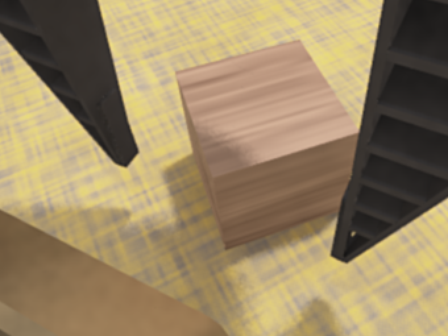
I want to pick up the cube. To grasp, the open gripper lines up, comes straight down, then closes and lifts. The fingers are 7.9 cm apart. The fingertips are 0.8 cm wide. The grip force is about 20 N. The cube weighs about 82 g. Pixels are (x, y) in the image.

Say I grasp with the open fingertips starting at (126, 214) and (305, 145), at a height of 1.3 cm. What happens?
A finger hits the cube on the way in.
